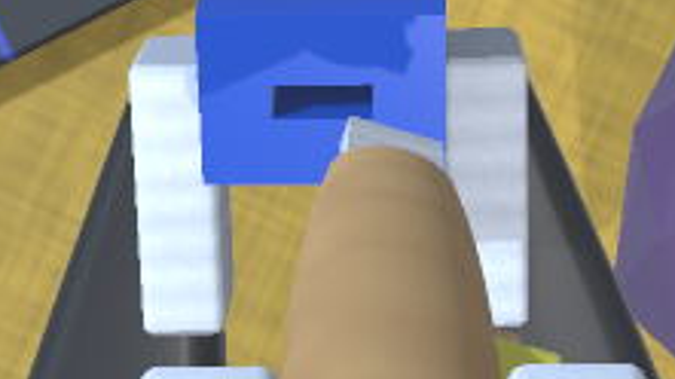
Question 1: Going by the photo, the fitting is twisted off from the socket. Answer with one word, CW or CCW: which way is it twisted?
CW
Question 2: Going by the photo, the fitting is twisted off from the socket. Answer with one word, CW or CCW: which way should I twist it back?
CCW
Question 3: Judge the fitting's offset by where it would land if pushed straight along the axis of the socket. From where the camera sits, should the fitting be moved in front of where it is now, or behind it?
behind
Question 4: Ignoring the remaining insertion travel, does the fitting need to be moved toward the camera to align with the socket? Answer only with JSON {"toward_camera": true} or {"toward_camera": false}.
{"toward_camera": false}
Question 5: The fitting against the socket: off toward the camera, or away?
toward the camera
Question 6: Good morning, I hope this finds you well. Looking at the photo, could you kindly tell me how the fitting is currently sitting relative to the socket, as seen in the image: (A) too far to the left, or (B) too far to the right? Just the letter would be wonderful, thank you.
B
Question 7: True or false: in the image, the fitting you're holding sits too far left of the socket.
False
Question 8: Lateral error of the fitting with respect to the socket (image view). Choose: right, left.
Right
